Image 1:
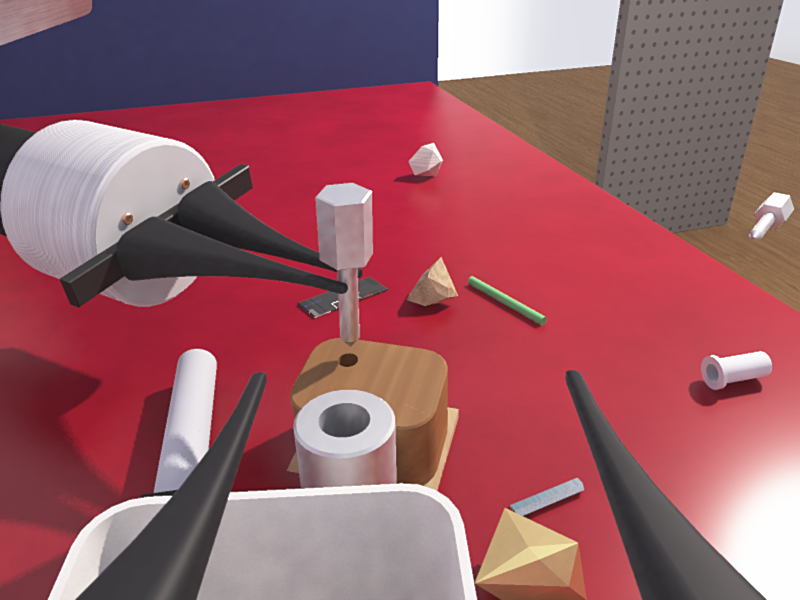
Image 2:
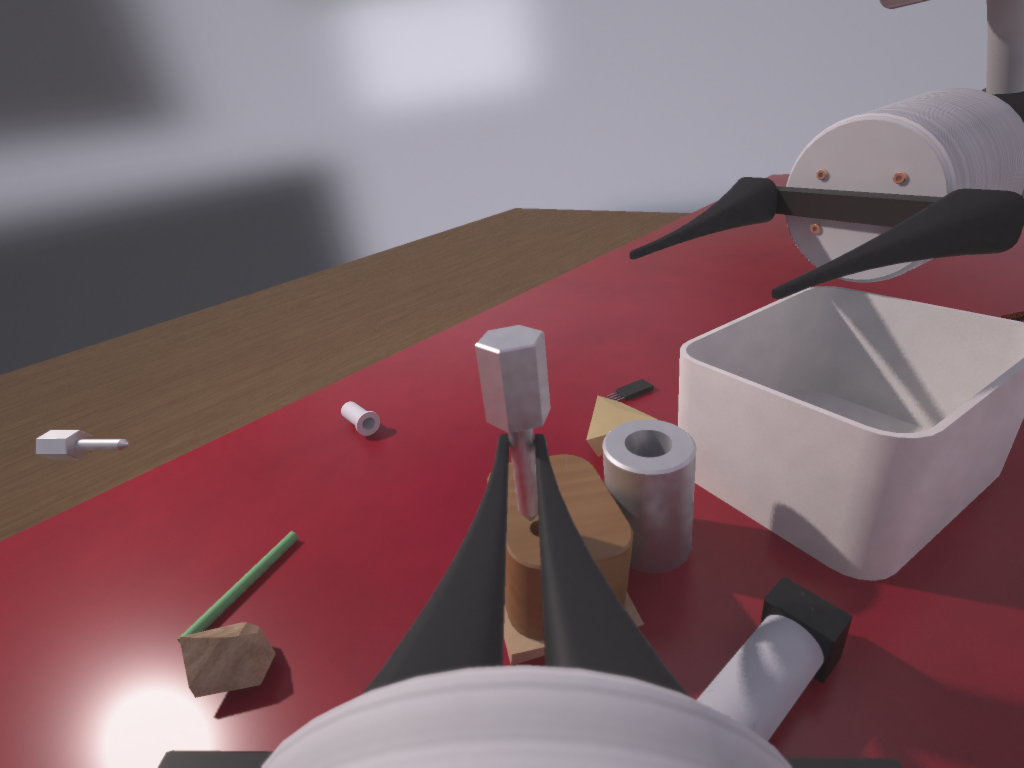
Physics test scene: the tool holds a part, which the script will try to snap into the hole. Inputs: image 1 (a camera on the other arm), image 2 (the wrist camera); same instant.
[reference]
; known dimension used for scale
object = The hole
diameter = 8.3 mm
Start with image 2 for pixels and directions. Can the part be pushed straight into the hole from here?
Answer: Not yet. Tilt the part's tail end 5° right, pivoting on its tip. Move the part 3.7 mm right and 0.9 mm away from the camera. Then guide it straight in.
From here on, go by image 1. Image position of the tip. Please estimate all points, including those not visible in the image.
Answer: (350, 345)
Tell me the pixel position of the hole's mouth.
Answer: (348, 360)
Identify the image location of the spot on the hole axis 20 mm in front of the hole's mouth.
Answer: (343, 322)
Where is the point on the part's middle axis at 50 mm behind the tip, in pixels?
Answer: (345, 236)
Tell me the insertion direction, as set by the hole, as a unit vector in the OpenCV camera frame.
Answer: [0.05, 0.80, 0.60]
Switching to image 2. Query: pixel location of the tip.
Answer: (530, 519)
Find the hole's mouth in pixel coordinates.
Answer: (541, 528)
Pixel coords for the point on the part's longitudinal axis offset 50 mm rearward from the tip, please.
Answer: (515, 390)
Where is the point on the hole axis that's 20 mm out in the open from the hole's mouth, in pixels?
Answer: (542, 482)
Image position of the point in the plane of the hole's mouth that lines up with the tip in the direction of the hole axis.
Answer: (530, 529)
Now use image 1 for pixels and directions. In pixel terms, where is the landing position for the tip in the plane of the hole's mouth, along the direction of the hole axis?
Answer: (351, 354)
